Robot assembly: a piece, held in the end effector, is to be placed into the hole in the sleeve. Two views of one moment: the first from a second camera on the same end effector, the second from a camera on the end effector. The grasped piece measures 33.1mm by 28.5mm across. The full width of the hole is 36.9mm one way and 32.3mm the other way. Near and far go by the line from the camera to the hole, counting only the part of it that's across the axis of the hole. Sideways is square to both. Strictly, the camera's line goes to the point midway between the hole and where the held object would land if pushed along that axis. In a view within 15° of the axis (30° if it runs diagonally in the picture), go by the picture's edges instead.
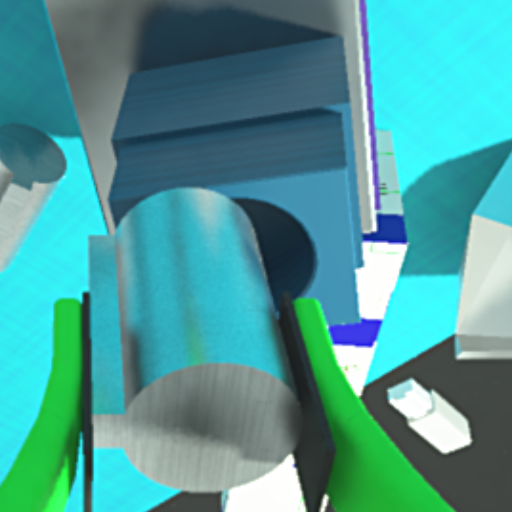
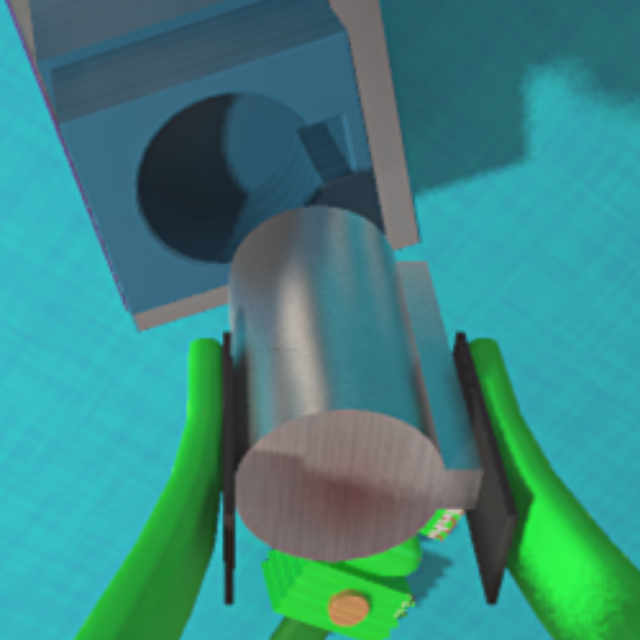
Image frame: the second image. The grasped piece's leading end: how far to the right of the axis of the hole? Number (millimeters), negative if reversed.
6.4

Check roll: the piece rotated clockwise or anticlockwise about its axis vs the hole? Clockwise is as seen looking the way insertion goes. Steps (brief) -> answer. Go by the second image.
Across its tip, its midline runs from [215, 279] to [410, 279]
Matched to the hole, that would run from [218, 300] to [410, 258]
So it's rolled about 15° clockwise
Answer: clockwise

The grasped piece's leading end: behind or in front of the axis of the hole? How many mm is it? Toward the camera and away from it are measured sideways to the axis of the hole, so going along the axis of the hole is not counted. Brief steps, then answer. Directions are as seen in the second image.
The second image: tip at [313, 279], hole at [232, 184]
The first image: tip at [183, 250], hole at [237, 263]
Let g be the gap along the axis, d the offset away from the second image's camera, and s the offset to the right in the second image
s ≈ 6.4 mm
In the second image it looks 19.8 mm out along the axis: 0.49 g + 0.87 d - 0.03 s = 19.8
In the first image it looks -2.1 mm out along the axis: 0.58 g - 0.78 d + 0.25 s = -2.1
Solving: g = 14.0 mm, d = 15.1 mm
Answer: 15.1 mm behind

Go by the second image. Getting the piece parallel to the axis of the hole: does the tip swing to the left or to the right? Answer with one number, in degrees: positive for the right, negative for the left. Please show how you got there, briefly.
Tip at [313, 279]
50 mm back along its center line: [338, 486]
If it were straight, that would be at [399, 478]
The difference has a component of 59.9 px to the left
At about 7.45 px/mm, that's 59.9 / 7.45 = 8.0 mm
Its back end leans asin(8.0 / 50) = 9° that way, so its tip points to the right
Answer: -9
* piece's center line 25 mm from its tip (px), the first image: [195, 329]
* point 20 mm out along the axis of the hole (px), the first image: [233, 321]
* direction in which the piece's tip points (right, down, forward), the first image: [0.00, -0.64, 0.77]
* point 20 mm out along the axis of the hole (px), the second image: [255, 243]
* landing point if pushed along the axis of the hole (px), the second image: [294, 238]
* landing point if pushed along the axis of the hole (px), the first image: [188, 212]
